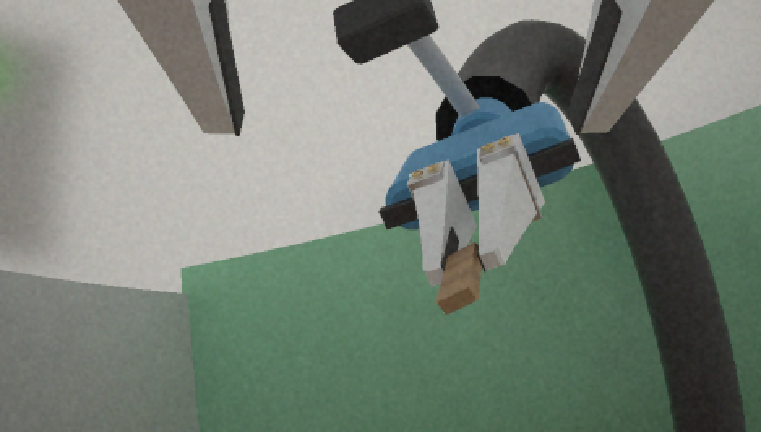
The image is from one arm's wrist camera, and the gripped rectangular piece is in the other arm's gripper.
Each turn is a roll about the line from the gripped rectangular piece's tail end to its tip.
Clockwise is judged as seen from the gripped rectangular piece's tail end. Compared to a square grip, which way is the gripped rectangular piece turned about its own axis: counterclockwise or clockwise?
Clockwise
